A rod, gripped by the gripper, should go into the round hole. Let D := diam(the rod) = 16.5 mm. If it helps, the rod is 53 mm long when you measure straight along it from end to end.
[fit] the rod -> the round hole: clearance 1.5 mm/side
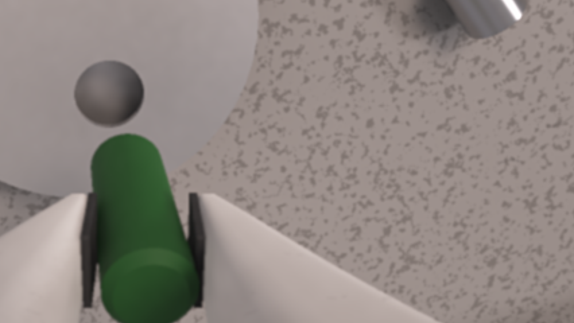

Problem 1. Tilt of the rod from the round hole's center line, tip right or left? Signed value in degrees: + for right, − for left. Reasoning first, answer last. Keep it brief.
Tip at (126, 163)
50 mm back along its center line: (149, 288)
If it were straight, that would be at (155, 290)
The difference has a component of 5.4 px left
At about 6.01 px/mm, that's 5.4 / 6.01 = 0.9 mm
Its back end leans asin(0.9 / 50) = 1° that way, so its tip points right
Answer: 1
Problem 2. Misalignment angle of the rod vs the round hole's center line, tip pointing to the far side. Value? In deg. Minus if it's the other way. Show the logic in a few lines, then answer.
If it were straight, the rod would be seen about 26° from end-on
It's seen about 25° from end-on
Its back end leans 26 - 25 = 1° to the near side, so its tip points to the far side
Answer: 1
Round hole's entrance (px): (109, 94)
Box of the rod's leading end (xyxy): [98, 138, 153, 188]
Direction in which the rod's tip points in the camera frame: [-0.10, -0.48, 0.87]
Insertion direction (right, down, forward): [-0.12, -0.49, 0.86]
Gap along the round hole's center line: 38.9 mm
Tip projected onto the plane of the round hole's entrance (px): (112, 104)
